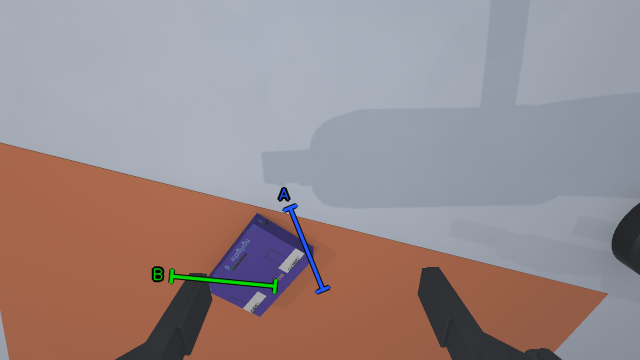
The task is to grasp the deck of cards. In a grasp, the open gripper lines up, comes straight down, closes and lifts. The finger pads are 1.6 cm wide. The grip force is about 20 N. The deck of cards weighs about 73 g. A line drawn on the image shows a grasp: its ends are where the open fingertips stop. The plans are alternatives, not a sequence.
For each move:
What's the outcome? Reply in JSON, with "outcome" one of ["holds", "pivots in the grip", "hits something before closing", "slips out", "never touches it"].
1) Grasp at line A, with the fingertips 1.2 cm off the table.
{"outcome": "slips out"}
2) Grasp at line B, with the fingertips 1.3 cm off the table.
{"outcome": "hits something before closing"}
